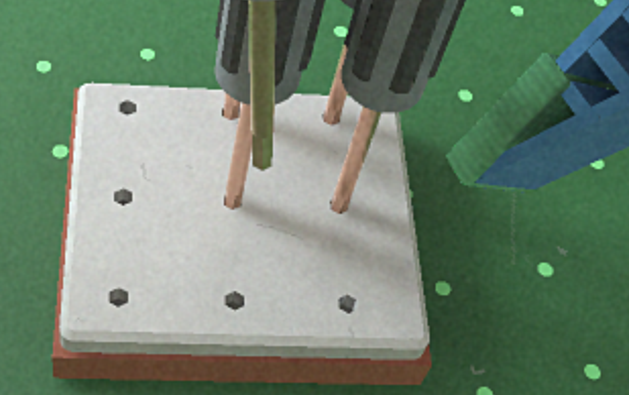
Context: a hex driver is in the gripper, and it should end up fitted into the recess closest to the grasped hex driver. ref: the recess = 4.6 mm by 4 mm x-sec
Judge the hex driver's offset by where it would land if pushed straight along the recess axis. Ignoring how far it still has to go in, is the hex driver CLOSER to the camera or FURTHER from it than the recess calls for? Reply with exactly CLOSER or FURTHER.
FURTHER
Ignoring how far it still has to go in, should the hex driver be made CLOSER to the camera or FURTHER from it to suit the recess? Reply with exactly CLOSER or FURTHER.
CLOSER
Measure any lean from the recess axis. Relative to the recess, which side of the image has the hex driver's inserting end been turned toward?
Right
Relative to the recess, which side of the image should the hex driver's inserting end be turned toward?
Left
